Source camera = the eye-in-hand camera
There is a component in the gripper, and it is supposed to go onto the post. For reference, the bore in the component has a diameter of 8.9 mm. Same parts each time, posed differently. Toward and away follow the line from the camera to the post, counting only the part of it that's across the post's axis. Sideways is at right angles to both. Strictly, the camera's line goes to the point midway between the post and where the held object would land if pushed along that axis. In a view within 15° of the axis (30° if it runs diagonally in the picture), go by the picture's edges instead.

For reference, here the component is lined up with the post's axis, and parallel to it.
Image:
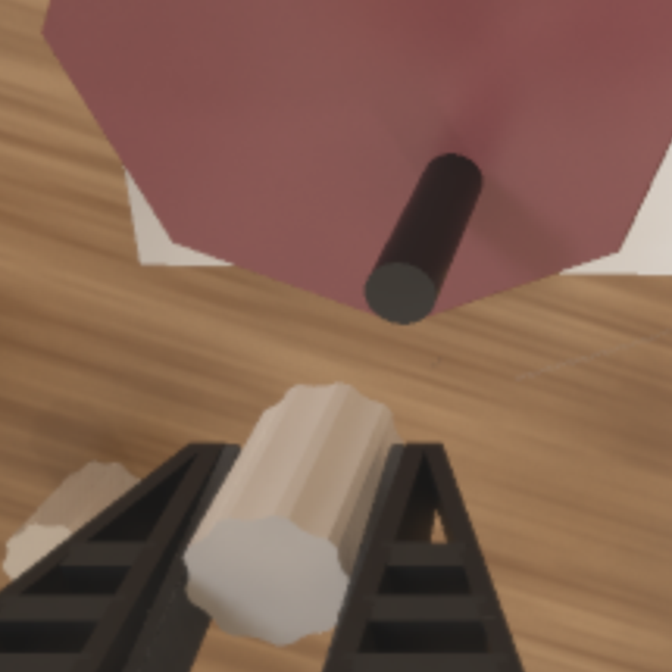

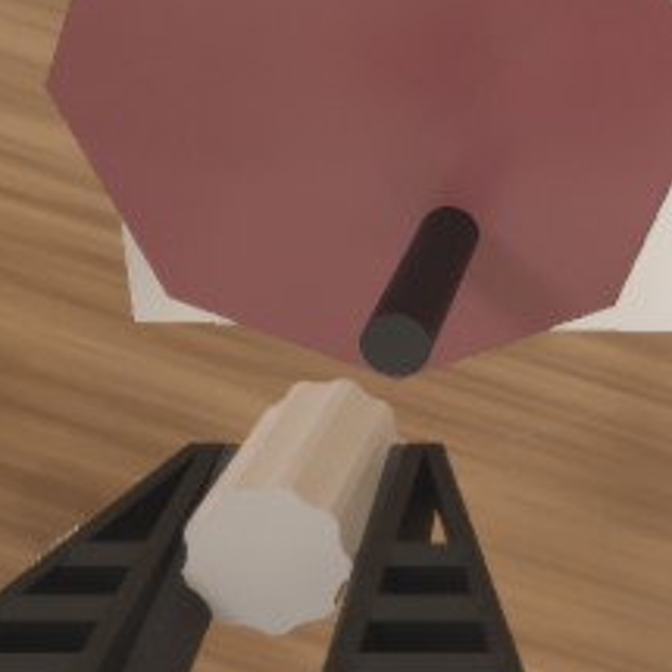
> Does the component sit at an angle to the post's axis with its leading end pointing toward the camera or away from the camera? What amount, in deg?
away, 4°
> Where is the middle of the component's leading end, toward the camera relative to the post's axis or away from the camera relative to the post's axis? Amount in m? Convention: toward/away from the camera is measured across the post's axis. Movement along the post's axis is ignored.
toward, 0.004 m
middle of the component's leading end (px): (333, 442)
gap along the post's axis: 0.022 m

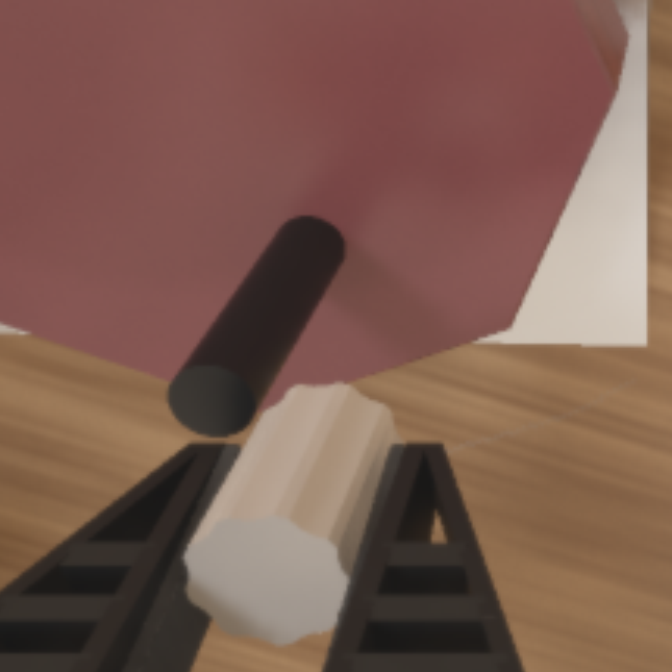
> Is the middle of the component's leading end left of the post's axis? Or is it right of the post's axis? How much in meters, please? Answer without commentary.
right, 0.012 m
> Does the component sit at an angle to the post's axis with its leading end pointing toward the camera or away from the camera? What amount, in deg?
0°
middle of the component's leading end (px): (332, 439)
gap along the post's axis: 0.000 m

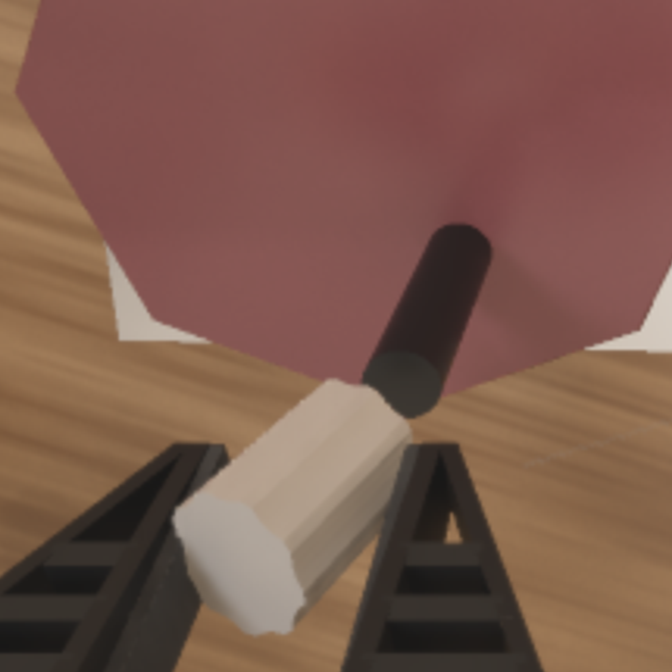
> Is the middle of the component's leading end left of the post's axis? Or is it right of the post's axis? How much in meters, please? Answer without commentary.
left, 0.001 m
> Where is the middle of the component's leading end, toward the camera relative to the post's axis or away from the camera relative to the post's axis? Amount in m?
0.000 m
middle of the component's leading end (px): (362, 441)
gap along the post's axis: 0.010 m
